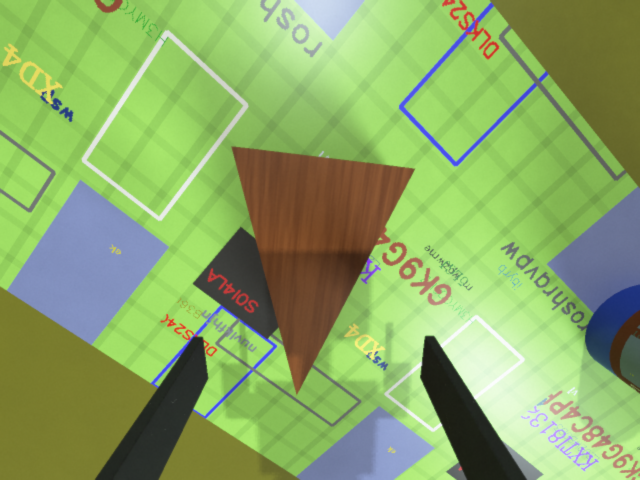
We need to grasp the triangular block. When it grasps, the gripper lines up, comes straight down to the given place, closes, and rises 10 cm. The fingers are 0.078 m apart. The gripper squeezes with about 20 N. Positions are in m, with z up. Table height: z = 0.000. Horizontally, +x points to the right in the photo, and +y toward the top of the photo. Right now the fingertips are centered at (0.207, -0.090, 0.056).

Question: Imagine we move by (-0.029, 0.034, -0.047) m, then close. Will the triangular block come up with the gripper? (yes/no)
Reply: no
